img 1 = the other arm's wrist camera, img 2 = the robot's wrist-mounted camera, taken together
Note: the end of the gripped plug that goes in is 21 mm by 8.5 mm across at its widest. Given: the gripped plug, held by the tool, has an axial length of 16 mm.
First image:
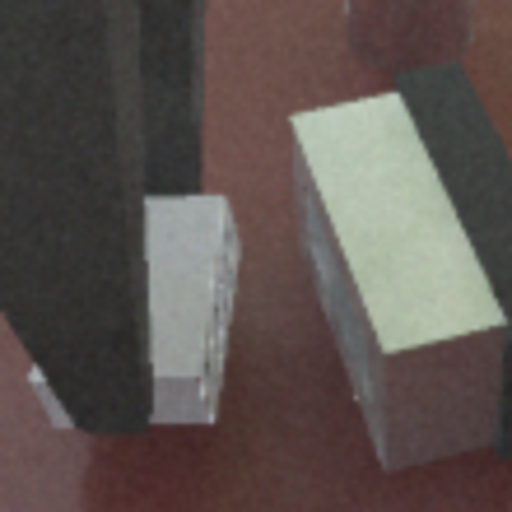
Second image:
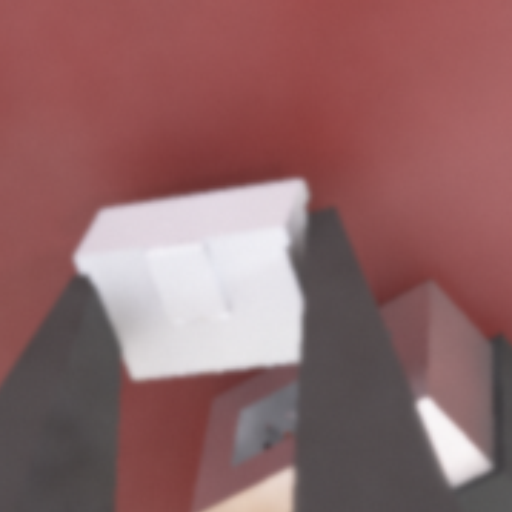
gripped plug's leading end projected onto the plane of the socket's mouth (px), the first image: [337, 280]
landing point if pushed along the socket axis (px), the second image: [305, 415]
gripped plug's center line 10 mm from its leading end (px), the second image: [206, 267]
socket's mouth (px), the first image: [336, 291]
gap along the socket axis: 11.8 mm
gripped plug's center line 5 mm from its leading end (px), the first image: [171, 308]
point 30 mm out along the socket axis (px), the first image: [41, 362]
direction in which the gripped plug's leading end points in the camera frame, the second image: [0.29, 0.84, 0.46]
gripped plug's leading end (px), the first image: [221, 308]
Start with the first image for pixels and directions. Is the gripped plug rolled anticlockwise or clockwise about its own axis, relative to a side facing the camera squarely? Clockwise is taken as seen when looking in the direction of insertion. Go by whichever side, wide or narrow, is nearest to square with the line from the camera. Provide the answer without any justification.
anticlockwise
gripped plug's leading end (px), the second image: [236, 346]
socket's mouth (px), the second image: [311, 399]
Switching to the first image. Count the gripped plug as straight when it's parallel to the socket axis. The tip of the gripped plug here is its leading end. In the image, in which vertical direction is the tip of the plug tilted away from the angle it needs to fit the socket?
Down
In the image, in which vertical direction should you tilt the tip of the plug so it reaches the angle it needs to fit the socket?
Up
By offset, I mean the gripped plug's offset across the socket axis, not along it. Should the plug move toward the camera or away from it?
away
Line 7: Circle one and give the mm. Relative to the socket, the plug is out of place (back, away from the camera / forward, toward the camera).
Forward, toward the camera, 2.1 mm
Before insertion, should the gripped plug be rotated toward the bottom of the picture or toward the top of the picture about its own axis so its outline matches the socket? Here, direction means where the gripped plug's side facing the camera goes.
up
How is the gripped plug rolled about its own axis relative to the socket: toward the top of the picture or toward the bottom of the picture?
down
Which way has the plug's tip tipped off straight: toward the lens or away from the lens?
Toward the lens, by 18.1°.
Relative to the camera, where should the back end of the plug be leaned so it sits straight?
Toward the camera
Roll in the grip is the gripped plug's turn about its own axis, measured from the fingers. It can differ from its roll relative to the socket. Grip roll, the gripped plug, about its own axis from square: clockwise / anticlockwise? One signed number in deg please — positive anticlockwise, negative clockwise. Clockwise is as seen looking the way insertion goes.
-13.4
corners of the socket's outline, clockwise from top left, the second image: [240, 411], [392, 329], [388, 385], [230, 468]
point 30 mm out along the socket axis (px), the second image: [127, 216]
